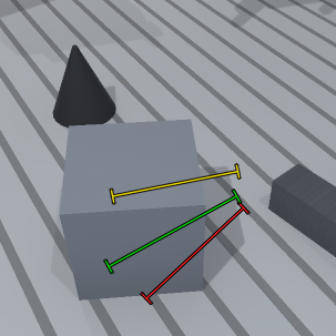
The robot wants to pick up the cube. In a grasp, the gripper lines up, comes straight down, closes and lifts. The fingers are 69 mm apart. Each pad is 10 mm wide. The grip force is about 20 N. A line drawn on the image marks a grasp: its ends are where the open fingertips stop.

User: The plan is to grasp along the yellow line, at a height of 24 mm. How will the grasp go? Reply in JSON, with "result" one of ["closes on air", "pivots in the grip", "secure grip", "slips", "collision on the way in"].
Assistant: {"result": "collision on the way in"}
